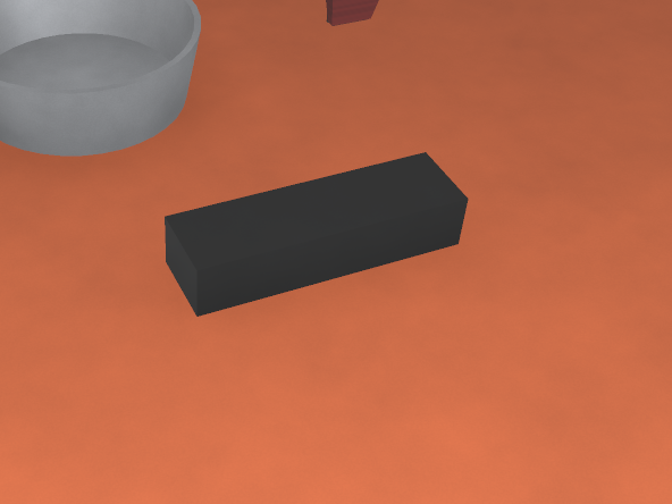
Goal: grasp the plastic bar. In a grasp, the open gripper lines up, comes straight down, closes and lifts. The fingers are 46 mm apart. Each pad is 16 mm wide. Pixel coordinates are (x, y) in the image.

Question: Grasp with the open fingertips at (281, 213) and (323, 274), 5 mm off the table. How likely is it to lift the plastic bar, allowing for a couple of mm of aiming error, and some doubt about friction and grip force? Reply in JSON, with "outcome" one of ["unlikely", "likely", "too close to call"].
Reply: {"outcome": "too close to call"}
